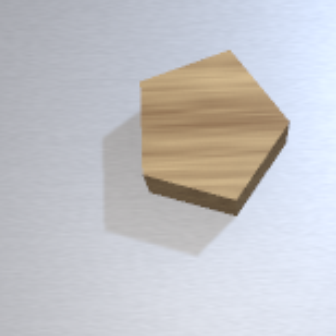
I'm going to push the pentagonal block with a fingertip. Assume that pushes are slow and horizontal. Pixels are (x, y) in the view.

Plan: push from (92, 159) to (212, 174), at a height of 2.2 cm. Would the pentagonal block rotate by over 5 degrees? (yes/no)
yes
